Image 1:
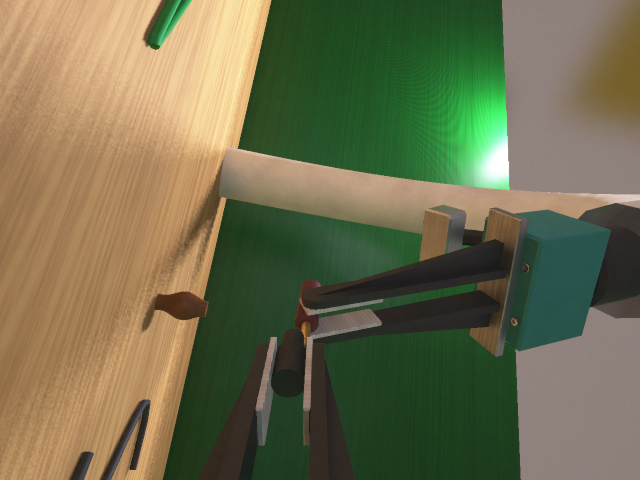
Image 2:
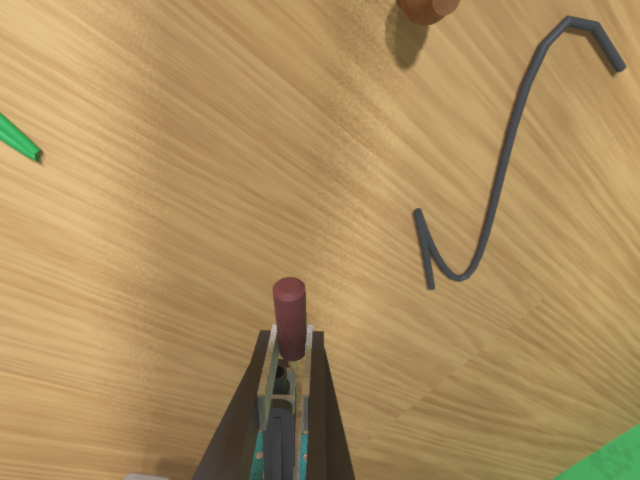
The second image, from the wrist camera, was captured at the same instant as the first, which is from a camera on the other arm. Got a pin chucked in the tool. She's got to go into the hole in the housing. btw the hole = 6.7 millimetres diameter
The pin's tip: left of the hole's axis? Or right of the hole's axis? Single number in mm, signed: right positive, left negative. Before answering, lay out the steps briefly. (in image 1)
Leading end at [303, 345], hole at [293, 337]
Gap along the axis ≈ 6.6 mm
Pushed straight in, it lands at [303, 354]
Its miss has a component of 11.2 px right
Scale that way ≈ 2.33 px/mm
Offset = 11.2 / 2.33 = 4.8 mm
Answer: +4.8
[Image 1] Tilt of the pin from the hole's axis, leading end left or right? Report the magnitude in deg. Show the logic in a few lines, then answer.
Leading end at [303, 345]
50 mm back along its center line: [310, 292]
If it were straight, that would be at [307, 295]
The difference has a component of 3.2 px right
At about 1.76 px/mm, that's 3.2 / 1.76 = 1.8 mm
Its back end leans asin(1.8 / 50) = 2° that way, so its leading end points left
Answer: 2° left
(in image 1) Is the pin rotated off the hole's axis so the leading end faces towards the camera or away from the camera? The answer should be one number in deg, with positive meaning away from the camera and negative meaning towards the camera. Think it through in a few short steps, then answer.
Leading end at [303, 345]
50 mm back along its center line: [310, 292]
If it were straight, that would be at [307, 295]
The difference has a component of 4.3 px towards the camera
At about 1.6 px/mm, that's 4.3 / 1.6 = 2.7 mm
Its back end leans asin(2.7 / 50) = 3° that way, so its leading end points away from the camera
Answer: +3
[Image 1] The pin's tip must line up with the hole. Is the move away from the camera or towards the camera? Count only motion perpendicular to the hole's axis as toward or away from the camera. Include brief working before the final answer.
Image 1: leading end at [303, 345], hole at [293, 337]
Image 2: leading end at [294, 372], hole at [277, 371]
Let g be the gap along the axis, d the offset away from image 1's camera, and s the offset to the right in image 1
s ≈ 4.8 mm
In image 1 it looks -3.0 mm out along the axis: 0.53 g - 0.85 d + 0.02 s = -3.0
In image 2 it looks 7.7 mm across the axis (right is positive): 1.0 d - 0.02 s = 7.7
Solving: g = 6.7 mm, d = 7.8 mm
Answer: Towards
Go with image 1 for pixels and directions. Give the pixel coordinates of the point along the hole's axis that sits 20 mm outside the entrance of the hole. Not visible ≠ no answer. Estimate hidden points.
[296, 314]
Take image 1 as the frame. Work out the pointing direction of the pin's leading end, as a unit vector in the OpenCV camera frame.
[-0.04, 0.36, -0.93]
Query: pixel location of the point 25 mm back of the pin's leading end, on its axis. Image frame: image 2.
[292, 338]
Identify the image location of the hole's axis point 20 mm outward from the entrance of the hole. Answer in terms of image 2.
[276, 345]
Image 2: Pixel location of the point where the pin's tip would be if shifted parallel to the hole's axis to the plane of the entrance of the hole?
[294, 380]
